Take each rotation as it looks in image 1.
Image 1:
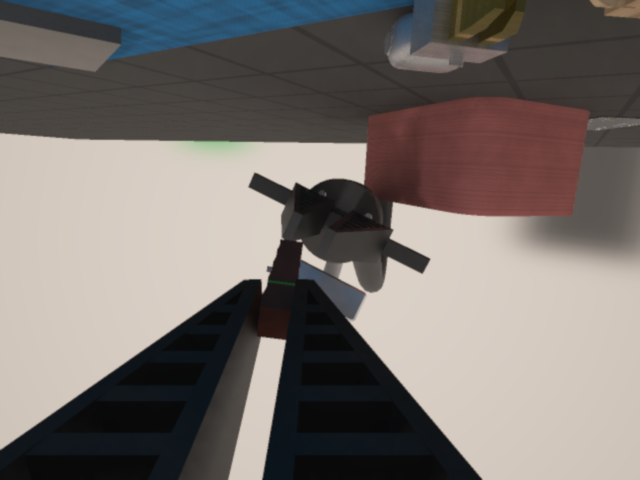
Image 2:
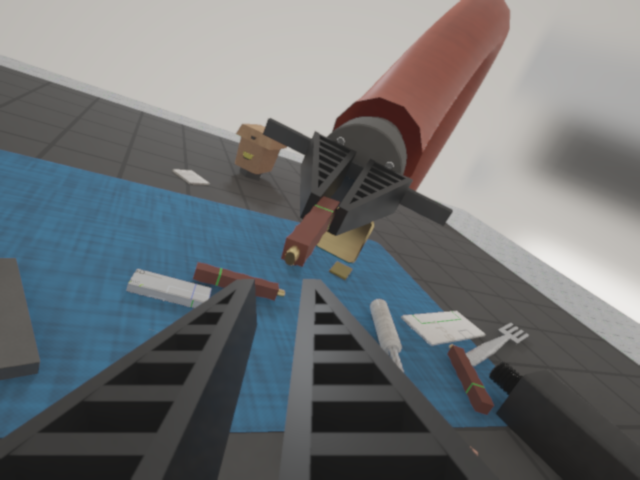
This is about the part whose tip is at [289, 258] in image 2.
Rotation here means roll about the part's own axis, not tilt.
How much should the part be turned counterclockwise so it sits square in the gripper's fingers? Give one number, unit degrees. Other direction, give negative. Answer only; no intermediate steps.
8
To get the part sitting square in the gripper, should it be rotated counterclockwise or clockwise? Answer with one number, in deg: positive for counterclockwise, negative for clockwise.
8
